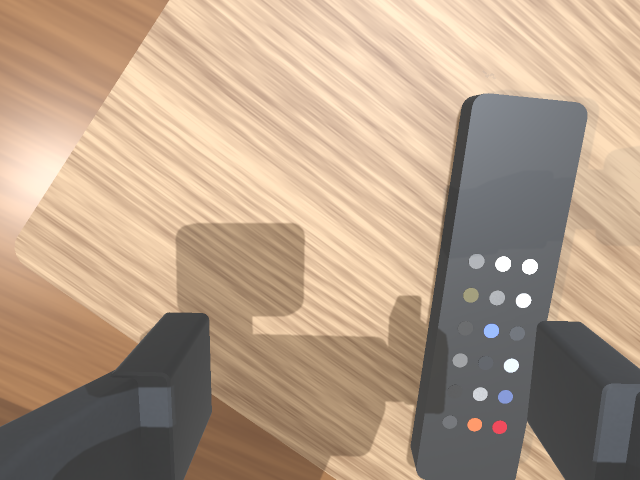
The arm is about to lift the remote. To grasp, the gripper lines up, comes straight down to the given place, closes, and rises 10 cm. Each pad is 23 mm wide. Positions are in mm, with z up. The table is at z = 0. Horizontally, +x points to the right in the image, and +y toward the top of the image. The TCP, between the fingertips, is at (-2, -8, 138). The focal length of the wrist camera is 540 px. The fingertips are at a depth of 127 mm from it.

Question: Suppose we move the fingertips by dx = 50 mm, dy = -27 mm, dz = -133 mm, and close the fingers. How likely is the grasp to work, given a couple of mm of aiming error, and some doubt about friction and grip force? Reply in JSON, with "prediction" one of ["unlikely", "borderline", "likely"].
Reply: {"prediction": "unlikely"}

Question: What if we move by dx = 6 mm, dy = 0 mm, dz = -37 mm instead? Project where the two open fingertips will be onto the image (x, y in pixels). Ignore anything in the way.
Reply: (258, 313) and (507, 319)
